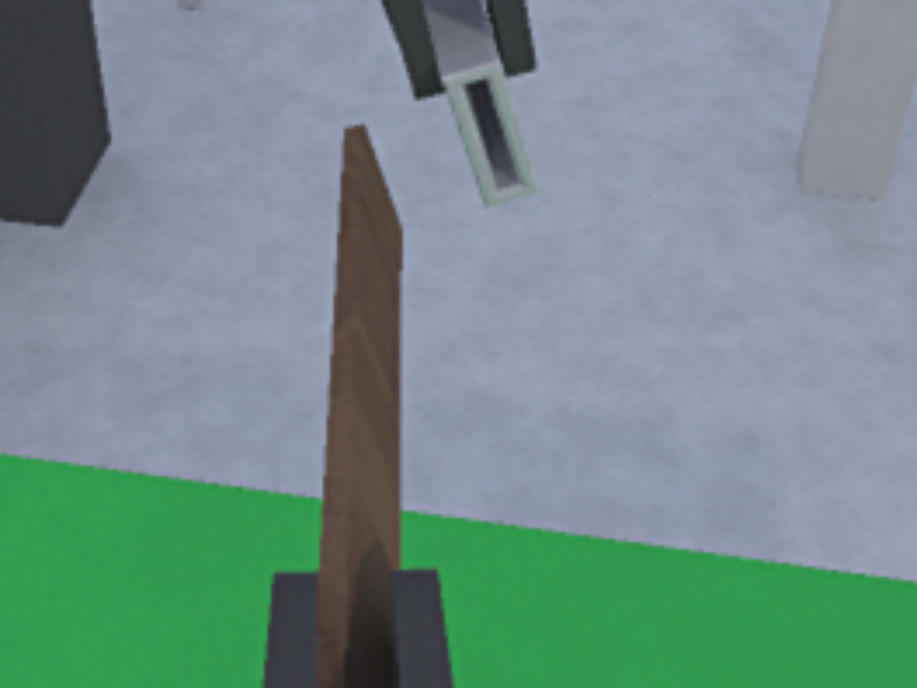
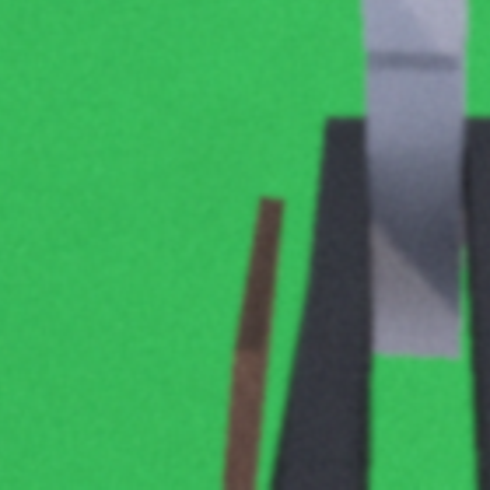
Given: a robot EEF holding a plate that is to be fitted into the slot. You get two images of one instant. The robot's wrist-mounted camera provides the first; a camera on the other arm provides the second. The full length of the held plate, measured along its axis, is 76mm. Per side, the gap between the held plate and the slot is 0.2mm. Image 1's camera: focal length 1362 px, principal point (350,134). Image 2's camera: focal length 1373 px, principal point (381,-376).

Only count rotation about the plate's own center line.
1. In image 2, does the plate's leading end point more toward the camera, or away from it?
Toward

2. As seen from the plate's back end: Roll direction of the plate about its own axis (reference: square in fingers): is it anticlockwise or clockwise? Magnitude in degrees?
Anticlockwise, 15°

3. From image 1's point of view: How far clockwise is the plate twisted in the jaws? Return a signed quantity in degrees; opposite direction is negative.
-15
